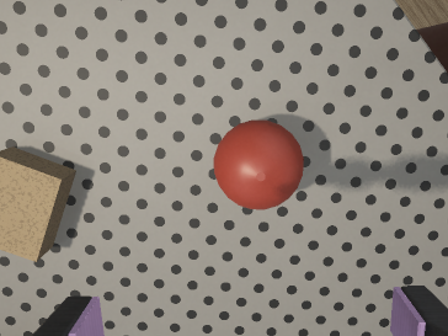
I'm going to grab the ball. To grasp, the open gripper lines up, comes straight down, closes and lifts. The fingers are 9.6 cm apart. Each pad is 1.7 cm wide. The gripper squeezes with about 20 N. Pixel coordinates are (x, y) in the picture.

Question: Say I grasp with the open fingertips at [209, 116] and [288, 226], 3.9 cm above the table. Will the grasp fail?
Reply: No.
